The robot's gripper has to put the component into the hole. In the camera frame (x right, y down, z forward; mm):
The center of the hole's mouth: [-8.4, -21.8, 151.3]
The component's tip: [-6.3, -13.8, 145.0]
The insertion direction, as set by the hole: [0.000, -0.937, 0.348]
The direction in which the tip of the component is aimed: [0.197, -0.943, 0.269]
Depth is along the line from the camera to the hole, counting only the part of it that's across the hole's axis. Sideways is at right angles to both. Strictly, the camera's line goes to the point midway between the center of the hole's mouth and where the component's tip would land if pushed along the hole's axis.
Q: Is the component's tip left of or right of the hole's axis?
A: right
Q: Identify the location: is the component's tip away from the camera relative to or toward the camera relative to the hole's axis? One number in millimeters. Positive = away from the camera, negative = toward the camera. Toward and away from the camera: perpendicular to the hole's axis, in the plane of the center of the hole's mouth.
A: -3.2
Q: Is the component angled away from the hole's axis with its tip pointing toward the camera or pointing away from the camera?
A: toward
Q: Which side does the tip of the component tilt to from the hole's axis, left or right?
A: right
